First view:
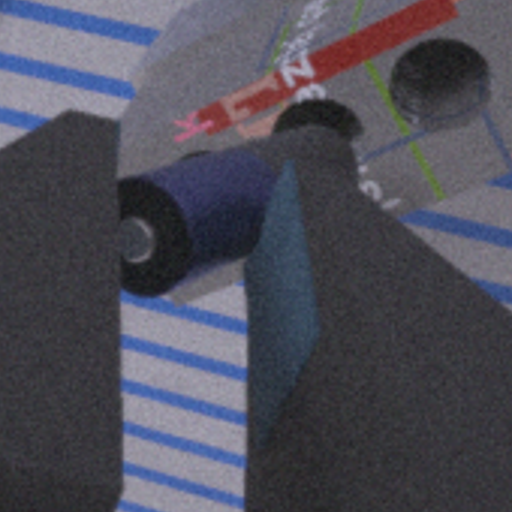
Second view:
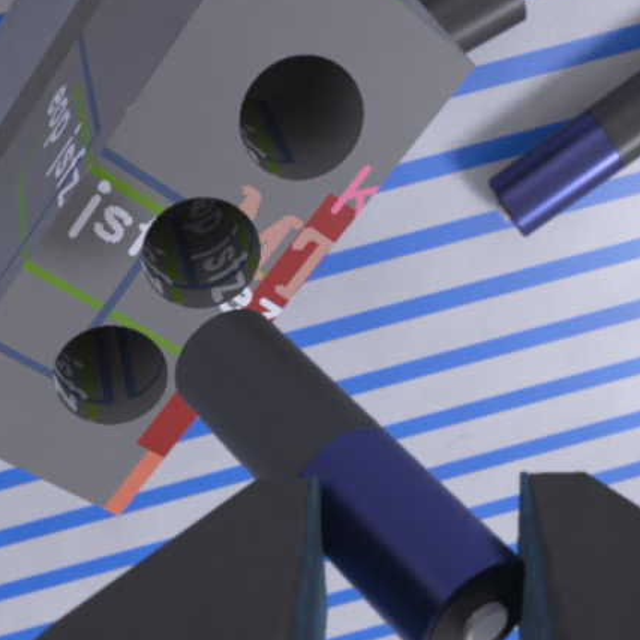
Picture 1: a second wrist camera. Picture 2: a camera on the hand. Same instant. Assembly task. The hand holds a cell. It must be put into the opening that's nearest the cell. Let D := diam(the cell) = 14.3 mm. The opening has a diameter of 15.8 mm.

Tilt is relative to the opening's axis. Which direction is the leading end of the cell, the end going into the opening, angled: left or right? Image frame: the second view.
left

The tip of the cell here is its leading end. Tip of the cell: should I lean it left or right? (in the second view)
Right.

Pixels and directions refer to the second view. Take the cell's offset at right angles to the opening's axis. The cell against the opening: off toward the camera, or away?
away

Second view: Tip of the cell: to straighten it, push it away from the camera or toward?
Away

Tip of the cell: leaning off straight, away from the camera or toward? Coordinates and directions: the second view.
Toward

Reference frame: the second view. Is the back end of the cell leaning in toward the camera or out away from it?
away
